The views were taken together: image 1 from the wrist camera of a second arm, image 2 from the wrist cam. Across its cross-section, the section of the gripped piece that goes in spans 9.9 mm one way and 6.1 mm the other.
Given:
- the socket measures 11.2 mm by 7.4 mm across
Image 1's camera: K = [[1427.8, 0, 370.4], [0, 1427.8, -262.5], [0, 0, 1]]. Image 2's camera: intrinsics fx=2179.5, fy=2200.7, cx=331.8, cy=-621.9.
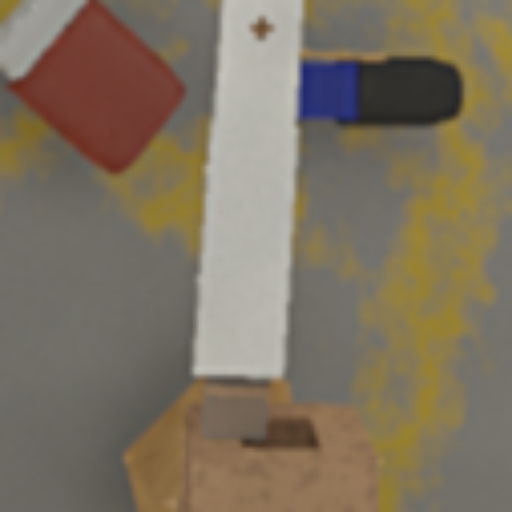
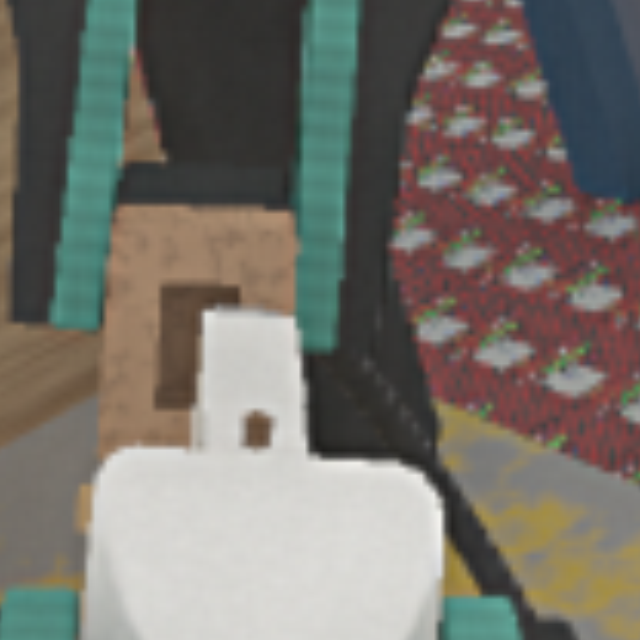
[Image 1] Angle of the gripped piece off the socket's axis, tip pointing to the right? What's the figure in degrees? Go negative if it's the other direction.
-1
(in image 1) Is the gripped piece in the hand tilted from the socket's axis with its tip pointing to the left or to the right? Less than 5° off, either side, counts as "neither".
neither
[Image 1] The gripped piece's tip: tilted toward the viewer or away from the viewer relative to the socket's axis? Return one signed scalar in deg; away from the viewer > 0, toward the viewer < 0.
0
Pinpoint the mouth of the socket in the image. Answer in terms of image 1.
(277, 431)
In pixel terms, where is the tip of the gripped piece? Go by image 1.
(233, 426)
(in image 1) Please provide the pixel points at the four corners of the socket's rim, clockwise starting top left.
(236, 416), (310, 416), (321, 448), (242, 448)
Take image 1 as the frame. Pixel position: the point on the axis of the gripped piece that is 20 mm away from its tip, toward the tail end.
(247, 212)
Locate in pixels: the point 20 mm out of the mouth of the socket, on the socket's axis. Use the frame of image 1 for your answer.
(288, 217)
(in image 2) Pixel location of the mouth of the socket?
(197, 346)
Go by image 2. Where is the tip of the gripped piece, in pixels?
(243, 361)
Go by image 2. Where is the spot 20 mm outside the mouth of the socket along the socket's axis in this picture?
(198, 424)
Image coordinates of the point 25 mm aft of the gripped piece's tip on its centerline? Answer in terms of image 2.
(246, 464)
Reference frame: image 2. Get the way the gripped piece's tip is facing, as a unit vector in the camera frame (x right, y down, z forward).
[-0.05, 0.11, 0.99]
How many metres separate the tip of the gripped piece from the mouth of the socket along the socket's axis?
0.000 m
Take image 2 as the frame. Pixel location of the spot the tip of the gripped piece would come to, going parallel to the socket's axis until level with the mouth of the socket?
(243, 361)
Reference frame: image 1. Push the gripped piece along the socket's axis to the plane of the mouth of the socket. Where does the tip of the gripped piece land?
(233, 428)
